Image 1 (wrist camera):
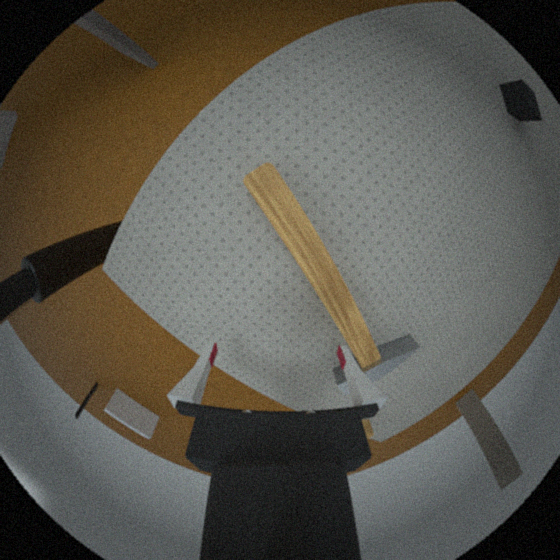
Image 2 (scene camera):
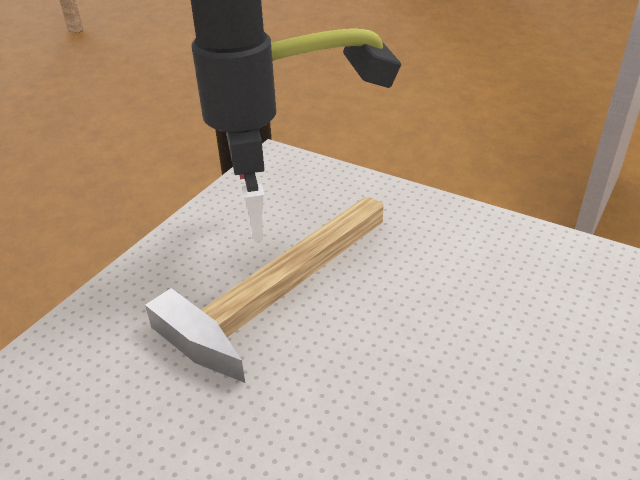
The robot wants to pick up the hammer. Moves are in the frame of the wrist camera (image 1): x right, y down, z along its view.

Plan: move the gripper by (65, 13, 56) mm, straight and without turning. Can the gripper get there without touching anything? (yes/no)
no

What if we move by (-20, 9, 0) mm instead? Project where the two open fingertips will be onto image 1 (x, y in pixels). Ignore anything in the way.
(196, 355) and (313, 360)
